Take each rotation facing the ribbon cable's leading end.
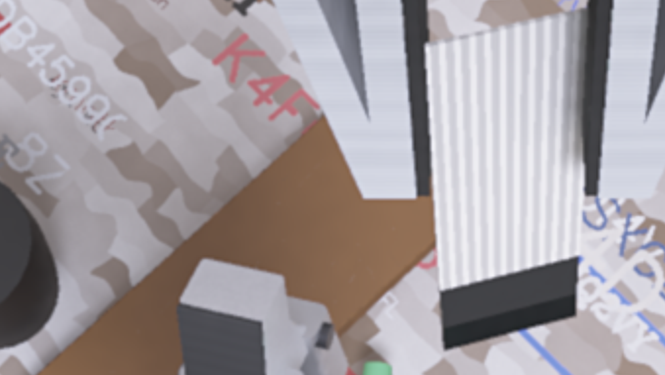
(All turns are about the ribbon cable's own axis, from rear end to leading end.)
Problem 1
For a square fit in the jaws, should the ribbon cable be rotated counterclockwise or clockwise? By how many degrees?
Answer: counterclockwise, 18 degrees
